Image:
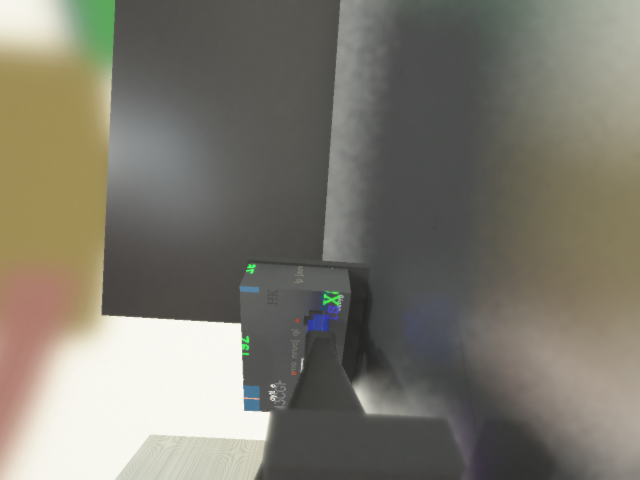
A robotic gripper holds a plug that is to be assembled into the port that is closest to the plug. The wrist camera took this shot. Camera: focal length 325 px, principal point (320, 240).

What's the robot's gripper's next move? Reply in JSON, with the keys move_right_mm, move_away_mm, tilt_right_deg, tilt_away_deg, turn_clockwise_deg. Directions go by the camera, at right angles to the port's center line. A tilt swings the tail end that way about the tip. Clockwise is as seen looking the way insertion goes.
{"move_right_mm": -1.8, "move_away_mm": -0.8, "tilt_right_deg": 0, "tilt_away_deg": 2, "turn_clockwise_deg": 0}
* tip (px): (319, 324)
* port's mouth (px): (316, 321)
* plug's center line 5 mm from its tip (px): (319, 331)
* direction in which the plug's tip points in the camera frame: [0.00, -0.38, 0.93]
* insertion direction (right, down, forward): [0.00, -0.42, 0.91]
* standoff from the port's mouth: 0.0015 m
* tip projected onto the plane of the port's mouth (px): (319, 322)
